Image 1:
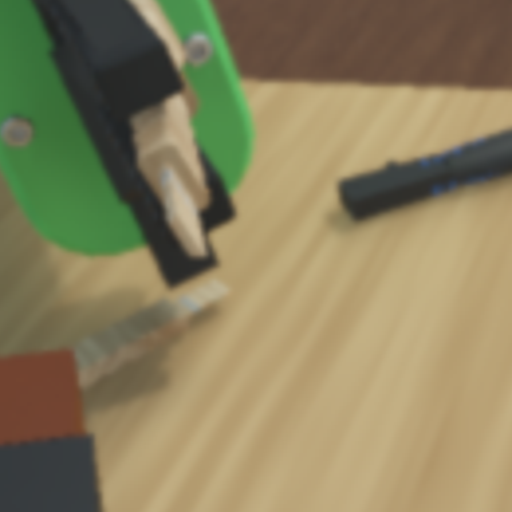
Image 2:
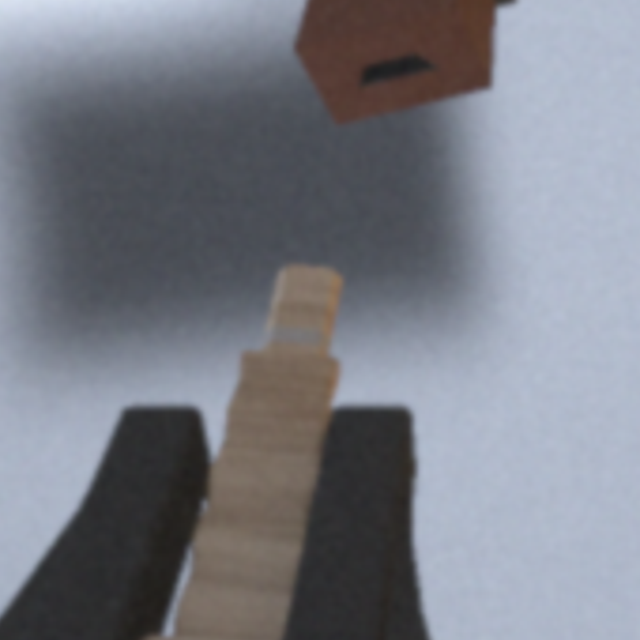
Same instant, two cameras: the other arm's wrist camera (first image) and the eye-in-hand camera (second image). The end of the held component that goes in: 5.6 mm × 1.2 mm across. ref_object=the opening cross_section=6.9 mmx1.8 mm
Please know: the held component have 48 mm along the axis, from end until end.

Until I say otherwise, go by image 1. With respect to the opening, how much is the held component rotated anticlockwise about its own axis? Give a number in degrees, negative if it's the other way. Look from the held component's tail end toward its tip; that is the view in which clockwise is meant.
-25.0
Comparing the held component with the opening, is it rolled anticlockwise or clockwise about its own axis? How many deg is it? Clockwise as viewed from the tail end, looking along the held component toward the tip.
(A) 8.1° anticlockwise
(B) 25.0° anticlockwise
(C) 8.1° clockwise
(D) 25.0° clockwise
D
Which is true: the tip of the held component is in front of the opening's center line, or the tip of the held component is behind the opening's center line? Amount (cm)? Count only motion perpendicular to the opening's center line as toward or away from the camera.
1.40 cm in front
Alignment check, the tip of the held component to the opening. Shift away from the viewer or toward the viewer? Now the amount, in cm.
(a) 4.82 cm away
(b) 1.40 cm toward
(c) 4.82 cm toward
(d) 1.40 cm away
d
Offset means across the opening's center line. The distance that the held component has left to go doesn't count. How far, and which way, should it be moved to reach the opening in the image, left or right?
14.3 mm left
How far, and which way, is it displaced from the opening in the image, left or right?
14.3 mm right
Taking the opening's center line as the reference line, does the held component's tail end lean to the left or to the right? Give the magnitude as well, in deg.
1.0° left
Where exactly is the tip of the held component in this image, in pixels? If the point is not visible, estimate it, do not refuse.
(185, 237)
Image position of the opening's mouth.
(32, 418)
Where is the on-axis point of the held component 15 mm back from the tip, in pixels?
(170, 160)
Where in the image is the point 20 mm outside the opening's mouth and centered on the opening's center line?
(37, 293)
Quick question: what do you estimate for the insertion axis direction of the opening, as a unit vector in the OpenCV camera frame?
[0.18, 0.48, -0.86]
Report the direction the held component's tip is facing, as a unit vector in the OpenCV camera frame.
[0.20, 0.48, -0.85]
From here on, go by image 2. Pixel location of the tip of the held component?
(311, 270)
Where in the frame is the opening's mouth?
(394, 69)
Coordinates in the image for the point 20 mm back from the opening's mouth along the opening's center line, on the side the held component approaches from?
(365, 254)
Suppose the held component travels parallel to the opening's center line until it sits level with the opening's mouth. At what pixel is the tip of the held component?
(321, 220)
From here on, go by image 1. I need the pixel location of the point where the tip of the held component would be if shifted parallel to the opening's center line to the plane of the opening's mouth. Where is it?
(192, 274)
